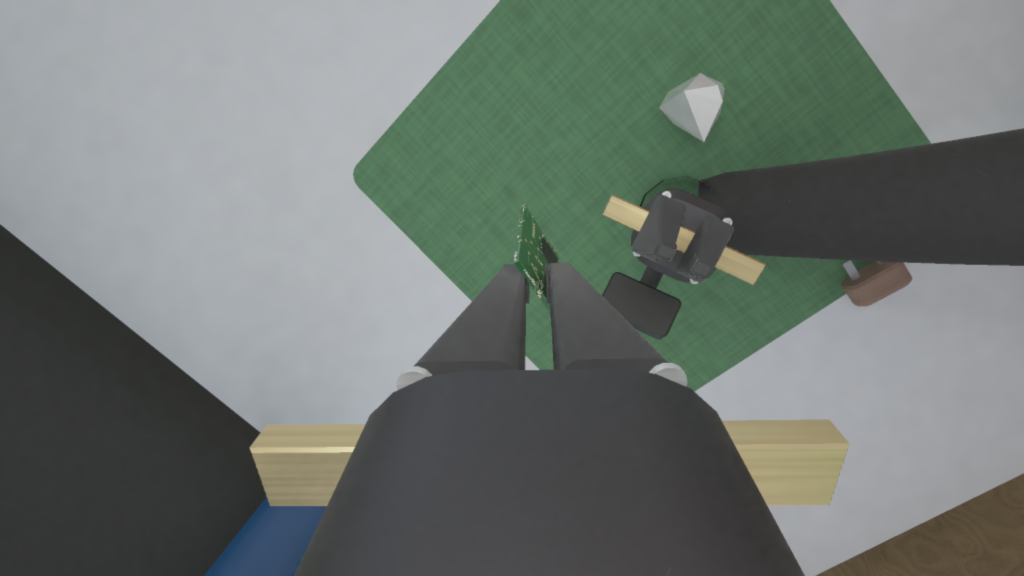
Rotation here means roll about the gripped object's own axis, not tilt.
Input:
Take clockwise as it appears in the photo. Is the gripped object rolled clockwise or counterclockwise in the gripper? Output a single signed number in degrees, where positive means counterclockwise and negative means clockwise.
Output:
31
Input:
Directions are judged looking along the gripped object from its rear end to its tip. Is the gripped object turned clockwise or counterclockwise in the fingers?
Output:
Counterclockwise
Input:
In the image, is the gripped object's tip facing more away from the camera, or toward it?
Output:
Away
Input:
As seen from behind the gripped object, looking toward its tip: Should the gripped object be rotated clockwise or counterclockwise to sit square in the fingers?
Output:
Clockwise
